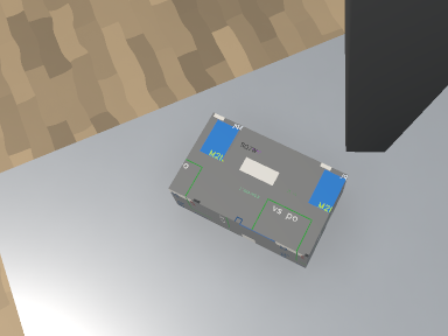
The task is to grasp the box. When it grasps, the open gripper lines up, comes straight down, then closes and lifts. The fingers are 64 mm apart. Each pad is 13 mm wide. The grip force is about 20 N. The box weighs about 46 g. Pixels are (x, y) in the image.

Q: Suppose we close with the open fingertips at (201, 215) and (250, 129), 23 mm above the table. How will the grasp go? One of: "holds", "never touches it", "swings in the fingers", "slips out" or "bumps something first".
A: holds
